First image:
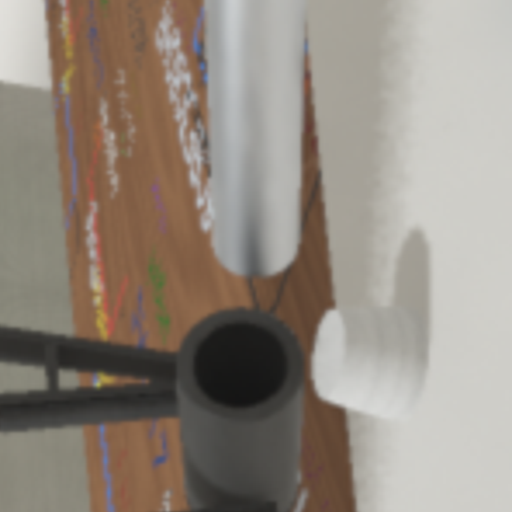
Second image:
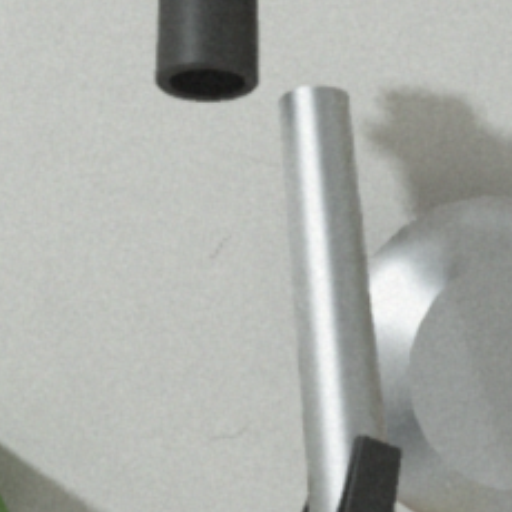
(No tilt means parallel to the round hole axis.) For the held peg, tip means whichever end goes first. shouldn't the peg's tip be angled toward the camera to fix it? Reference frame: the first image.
no
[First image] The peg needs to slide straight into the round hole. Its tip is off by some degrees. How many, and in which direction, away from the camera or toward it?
3 degrees, toward the camera.
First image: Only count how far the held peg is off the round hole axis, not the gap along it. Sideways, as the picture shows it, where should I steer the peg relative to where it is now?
Further left
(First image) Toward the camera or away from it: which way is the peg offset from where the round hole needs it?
Away
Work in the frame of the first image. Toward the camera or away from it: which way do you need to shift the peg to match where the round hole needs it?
Toward
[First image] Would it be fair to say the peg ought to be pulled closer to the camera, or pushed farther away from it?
pulled
